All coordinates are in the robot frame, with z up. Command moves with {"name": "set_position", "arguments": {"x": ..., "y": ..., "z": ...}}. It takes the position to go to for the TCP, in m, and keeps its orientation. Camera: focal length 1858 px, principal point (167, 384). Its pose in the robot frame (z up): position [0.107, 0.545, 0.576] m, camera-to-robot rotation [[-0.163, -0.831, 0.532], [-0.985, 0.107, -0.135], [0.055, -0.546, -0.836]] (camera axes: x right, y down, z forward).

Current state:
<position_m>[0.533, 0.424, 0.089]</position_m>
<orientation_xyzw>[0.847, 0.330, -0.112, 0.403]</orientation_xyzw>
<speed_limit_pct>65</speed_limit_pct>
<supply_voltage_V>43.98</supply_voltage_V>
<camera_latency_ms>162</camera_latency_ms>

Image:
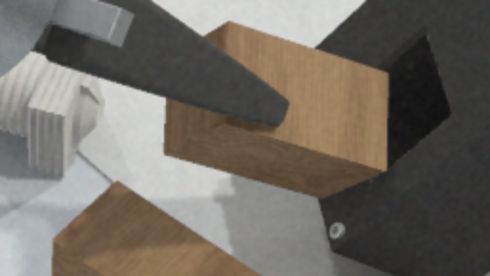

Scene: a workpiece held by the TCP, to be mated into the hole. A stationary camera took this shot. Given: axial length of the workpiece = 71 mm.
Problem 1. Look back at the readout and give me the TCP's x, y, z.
[0.533, 0.424, 0.089]

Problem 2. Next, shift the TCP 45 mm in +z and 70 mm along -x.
{"name": "set_position", "arguments": {"x": 0.463, "y": 0.424, "z": 0.134}}
